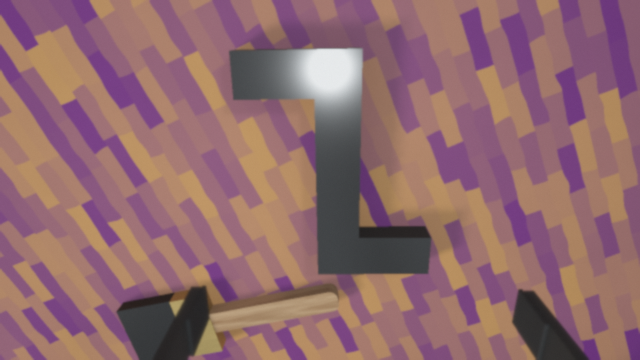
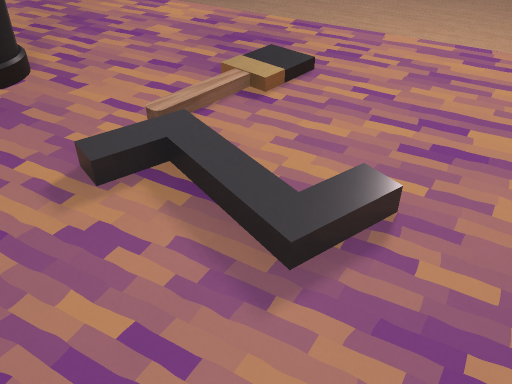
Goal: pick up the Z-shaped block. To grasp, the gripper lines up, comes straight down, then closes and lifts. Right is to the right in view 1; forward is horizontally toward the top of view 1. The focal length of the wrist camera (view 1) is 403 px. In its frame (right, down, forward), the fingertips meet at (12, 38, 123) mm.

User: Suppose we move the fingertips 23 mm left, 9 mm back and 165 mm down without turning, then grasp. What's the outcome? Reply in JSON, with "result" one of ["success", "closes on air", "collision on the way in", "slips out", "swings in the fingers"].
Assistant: {"result": "success"}

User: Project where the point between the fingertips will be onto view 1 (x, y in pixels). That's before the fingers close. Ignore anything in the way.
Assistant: (307, 165)
